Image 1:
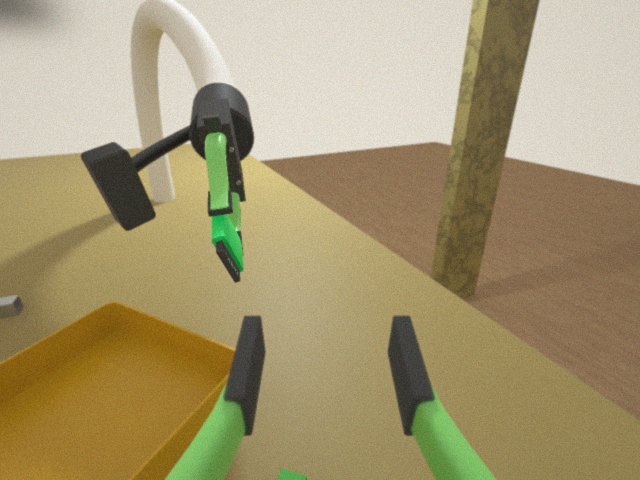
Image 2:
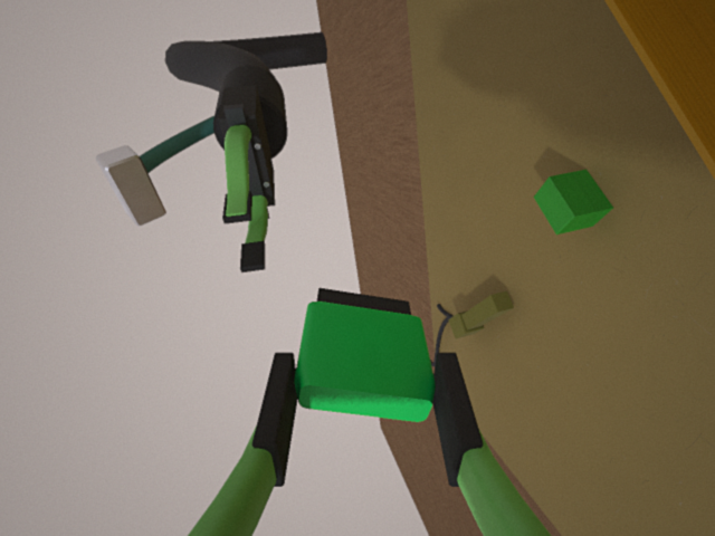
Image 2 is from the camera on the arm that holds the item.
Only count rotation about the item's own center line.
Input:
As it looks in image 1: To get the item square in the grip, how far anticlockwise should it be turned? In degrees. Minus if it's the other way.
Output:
-11

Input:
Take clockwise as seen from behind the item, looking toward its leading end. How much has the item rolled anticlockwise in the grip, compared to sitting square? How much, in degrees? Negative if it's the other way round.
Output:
-11
